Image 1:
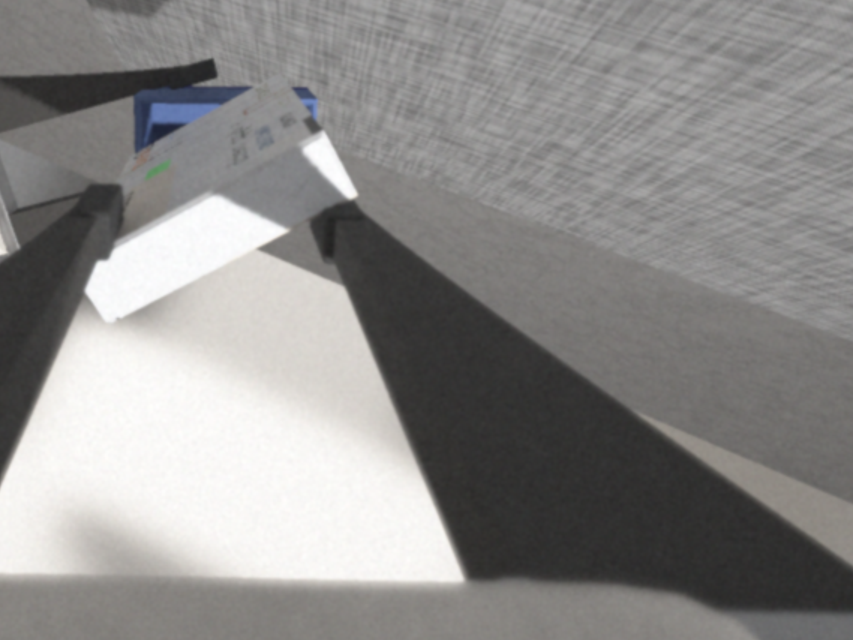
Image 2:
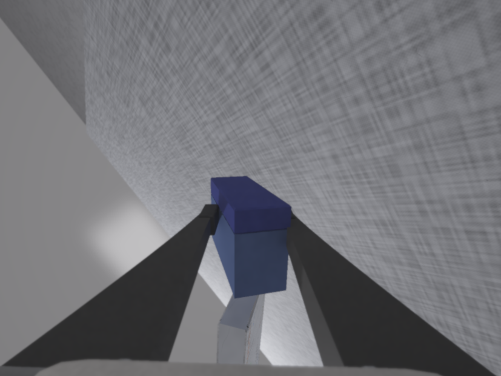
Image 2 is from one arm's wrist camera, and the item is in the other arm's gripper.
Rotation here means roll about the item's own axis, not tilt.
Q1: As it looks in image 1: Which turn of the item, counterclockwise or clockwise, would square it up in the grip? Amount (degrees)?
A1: Clockwise, 30°
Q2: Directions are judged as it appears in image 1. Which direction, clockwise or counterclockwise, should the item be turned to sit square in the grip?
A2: Clockwise
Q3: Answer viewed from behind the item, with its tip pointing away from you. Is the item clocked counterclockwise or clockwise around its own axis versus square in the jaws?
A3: Counterclockwise
